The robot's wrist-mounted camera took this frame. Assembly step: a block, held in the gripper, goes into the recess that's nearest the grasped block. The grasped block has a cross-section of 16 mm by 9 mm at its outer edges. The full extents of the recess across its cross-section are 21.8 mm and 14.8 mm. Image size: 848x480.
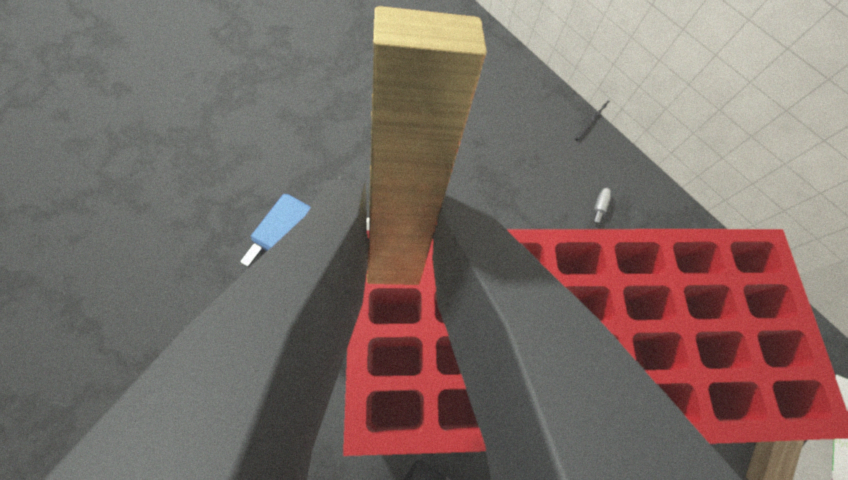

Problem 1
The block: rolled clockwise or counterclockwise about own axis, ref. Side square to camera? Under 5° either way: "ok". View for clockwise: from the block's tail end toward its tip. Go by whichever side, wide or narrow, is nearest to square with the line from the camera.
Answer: Counterclockwise
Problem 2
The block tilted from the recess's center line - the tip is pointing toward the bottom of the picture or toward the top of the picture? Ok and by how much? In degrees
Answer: 10° down
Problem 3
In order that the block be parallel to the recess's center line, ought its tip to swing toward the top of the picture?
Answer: Yes
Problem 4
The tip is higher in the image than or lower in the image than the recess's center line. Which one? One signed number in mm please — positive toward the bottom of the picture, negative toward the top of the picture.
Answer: -1
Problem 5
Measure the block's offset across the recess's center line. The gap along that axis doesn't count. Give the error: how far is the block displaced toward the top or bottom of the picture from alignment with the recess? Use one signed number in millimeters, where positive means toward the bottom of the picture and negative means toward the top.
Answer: -1 mm
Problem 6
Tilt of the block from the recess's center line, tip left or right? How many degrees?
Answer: 4° left
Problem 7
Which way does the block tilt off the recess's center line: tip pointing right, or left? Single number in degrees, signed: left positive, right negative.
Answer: +4
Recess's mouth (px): (395, 305)
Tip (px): (393, 271)
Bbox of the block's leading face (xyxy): [366, 257, 420, 285]
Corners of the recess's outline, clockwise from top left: (368, 288), (421, 287), (422, 323), (367, 324)
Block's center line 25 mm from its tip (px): (400, 227)
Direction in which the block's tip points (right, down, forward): [-0.13, 0.51, 0.85]
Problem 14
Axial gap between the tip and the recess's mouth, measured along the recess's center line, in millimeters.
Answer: Hard to tell when looking along the axis: probably 37 to 55 mm. A look from the side would settle it.
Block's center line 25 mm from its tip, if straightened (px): (392, 243)
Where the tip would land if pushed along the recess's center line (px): (395, 302)
